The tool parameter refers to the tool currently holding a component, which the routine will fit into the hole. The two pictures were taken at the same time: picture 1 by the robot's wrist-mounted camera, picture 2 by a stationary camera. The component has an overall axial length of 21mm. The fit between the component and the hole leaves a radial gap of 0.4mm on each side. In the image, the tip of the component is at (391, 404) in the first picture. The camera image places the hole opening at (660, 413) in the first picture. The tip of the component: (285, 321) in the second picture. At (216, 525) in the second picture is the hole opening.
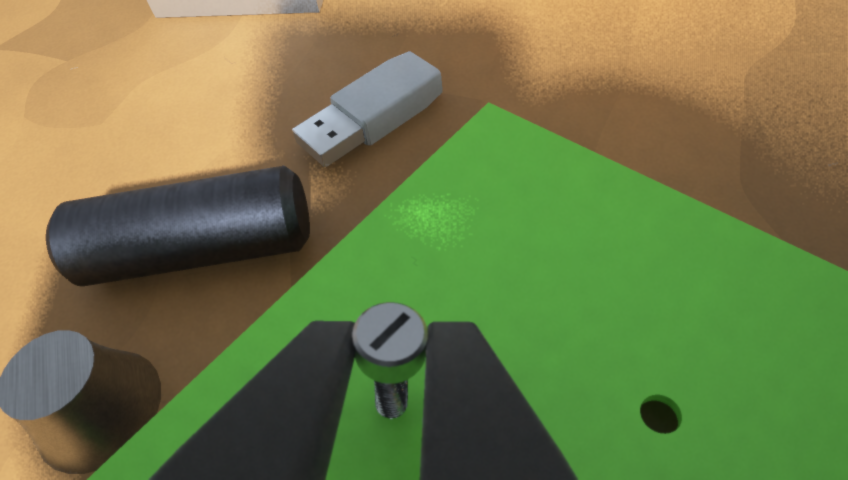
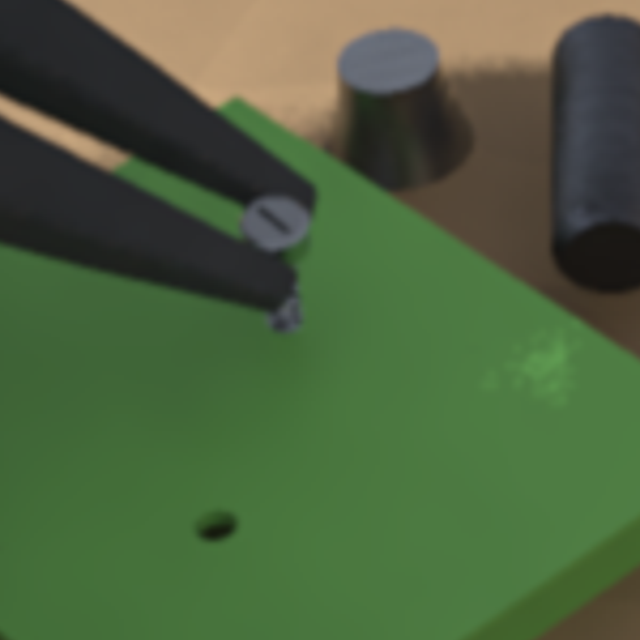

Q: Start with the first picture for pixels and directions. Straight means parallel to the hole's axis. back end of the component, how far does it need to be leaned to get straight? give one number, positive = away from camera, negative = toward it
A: -6°
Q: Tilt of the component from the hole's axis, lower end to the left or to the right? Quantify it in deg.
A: left, 7°
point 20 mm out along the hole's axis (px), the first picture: (697, 355)
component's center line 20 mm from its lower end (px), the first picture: (390, 335)
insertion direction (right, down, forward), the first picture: [0.10, 0.58, 0.81]
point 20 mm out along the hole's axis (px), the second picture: (195, 415)
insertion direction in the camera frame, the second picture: [0.06, 0.74, 0.68]
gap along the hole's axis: 1.5 mm
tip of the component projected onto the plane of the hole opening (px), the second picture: (286, 329)
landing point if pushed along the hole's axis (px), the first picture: (392, 407)
